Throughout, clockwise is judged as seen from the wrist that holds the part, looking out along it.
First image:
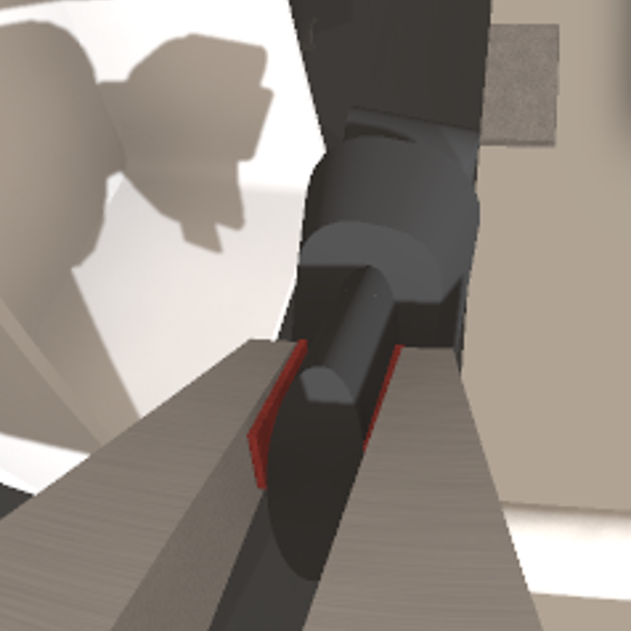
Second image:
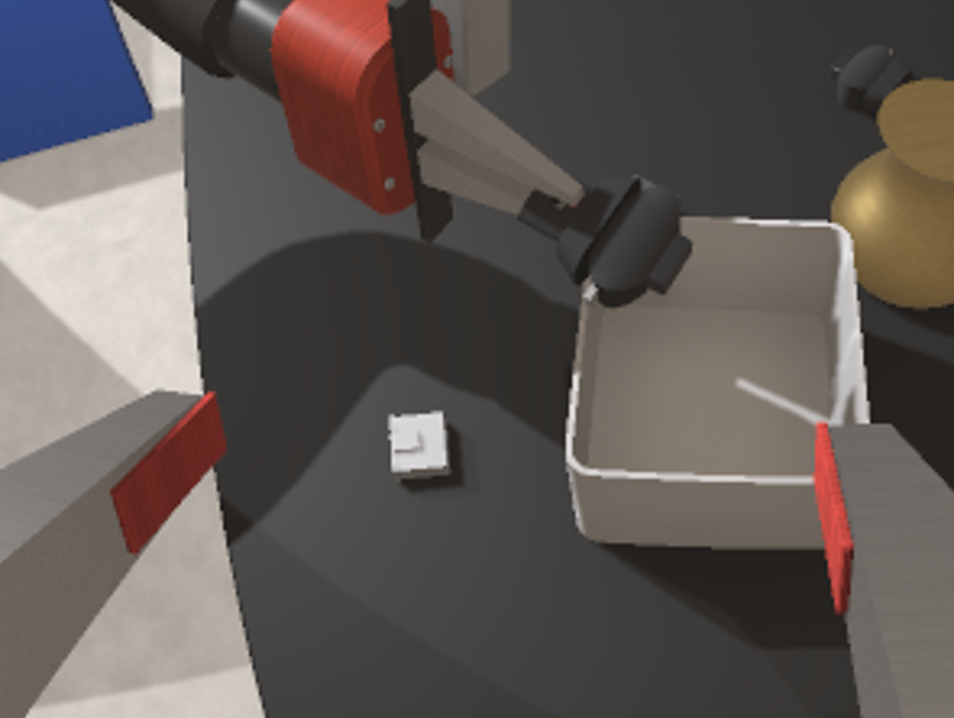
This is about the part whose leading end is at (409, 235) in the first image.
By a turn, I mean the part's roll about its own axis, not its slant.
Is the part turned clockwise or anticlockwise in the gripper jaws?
Clockwise
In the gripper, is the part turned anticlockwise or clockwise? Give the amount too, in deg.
Clockwise, 11 degrees
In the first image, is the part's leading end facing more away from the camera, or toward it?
Away
